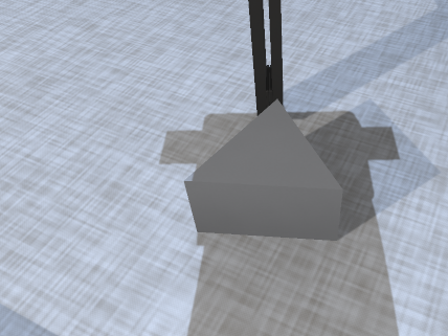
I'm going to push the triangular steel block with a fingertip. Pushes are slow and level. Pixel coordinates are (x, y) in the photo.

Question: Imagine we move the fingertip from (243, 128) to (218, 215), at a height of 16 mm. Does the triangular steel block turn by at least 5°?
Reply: Yes
